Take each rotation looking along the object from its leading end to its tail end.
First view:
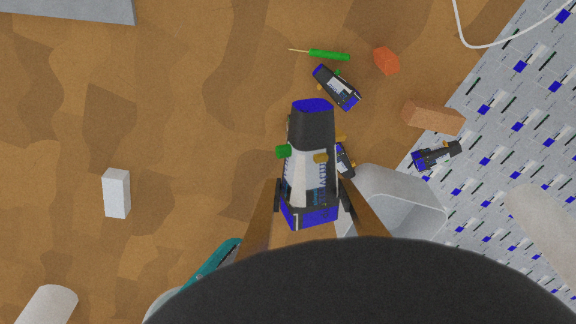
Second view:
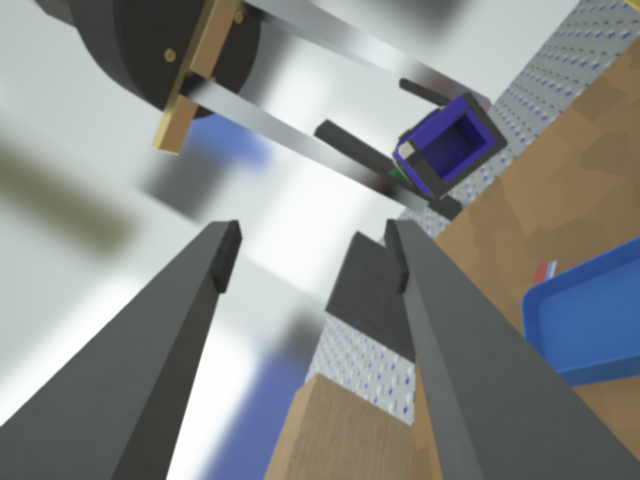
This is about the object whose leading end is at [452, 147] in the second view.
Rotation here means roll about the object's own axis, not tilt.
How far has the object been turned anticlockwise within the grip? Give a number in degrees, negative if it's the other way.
-20
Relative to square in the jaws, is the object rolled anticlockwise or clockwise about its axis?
clockwise
